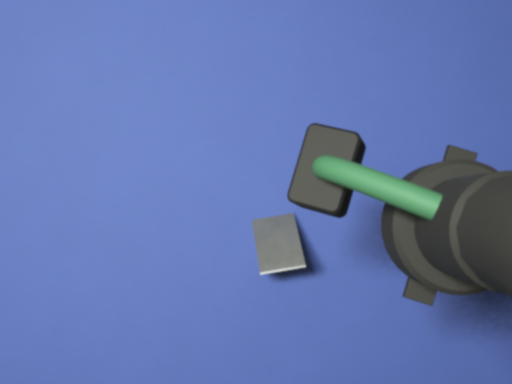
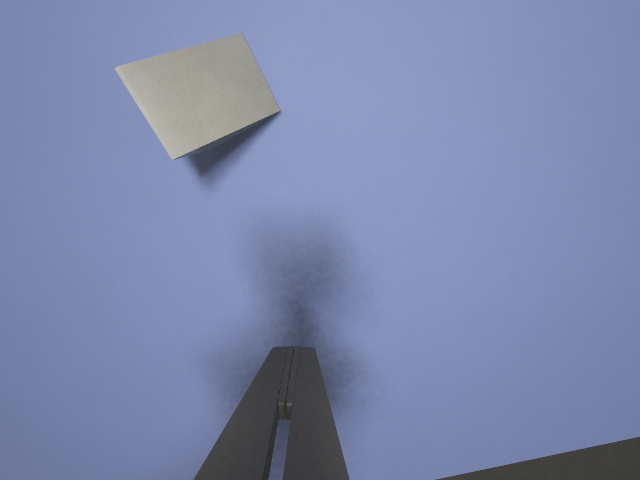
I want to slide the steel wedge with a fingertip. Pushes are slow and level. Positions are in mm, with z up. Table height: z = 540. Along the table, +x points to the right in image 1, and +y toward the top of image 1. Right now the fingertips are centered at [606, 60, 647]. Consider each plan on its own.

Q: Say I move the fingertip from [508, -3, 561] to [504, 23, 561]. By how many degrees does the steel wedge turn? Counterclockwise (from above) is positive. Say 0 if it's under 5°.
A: -32

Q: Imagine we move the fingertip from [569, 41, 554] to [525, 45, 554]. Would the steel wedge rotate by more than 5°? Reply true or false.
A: true

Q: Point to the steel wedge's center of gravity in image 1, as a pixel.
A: [278, 249]

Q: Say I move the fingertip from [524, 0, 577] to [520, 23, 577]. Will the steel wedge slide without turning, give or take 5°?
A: Yes.

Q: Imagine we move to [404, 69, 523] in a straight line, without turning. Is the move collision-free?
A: No
